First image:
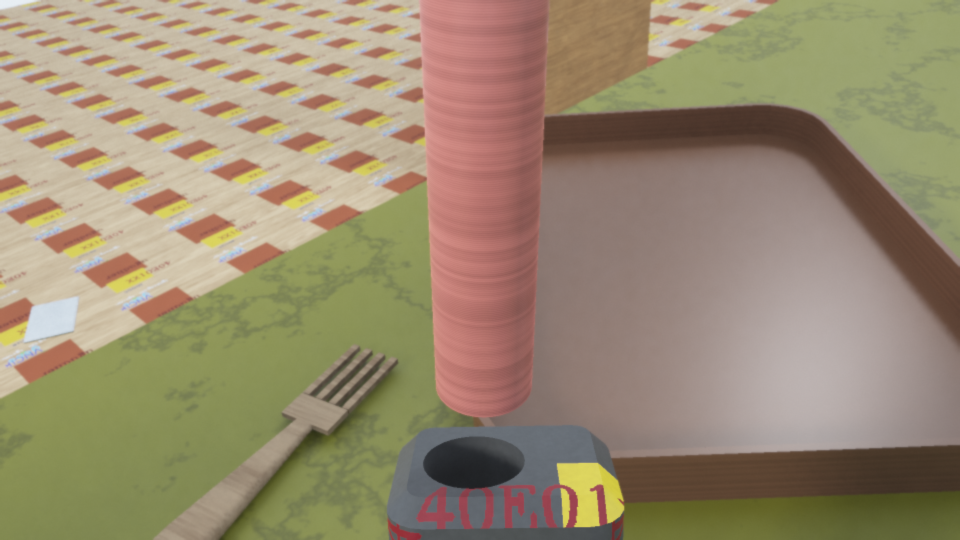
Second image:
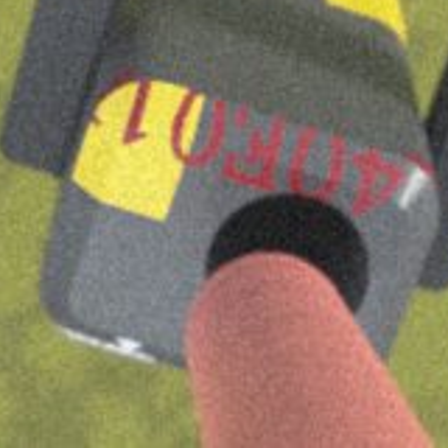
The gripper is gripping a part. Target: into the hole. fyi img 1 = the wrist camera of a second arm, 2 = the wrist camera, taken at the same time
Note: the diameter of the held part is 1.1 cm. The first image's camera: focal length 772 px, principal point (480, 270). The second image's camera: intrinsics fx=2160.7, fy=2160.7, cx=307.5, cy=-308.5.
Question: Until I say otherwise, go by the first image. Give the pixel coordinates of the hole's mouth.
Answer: (473, 460)

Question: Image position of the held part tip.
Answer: (483, 383)

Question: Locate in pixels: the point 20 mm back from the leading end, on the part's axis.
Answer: (484, 232)

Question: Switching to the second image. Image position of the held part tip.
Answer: (266, 336)

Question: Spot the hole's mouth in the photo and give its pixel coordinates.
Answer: (287, 270)

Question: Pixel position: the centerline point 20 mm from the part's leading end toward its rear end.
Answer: (291, 400)

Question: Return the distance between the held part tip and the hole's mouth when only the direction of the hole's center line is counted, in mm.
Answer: 9.5

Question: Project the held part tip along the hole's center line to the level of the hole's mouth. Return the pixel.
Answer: (265, 273)

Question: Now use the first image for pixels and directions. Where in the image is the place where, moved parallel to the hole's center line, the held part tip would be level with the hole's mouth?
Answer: (486, 457)

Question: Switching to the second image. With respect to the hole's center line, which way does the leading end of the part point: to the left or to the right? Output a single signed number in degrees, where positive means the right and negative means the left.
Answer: -4.2

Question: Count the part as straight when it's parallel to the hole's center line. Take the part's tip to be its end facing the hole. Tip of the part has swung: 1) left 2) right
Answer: 1

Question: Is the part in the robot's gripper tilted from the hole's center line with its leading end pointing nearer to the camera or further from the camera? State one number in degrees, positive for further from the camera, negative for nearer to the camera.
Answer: 16.7

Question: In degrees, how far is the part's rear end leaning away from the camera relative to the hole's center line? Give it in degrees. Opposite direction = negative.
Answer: -16.7

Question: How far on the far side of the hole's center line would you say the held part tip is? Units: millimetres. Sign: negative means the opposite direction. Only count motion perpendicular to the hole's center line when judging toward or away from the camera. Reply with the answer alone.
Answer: 0.1

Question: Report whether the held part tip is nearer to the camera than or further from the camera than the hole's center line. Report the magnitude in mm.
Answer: 0.1 mm further

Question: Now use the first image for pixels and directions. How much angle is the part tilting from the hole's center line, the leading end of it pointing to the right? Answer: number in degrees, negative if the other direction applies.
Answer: -1.2

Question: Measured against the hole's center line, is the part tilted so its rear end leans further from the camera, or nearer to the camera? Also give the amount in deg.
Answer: 17.2° nearer

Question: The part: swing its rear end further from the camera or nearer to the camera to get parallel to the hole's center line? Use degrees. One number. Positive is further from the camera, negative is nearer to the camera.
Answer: 17.2
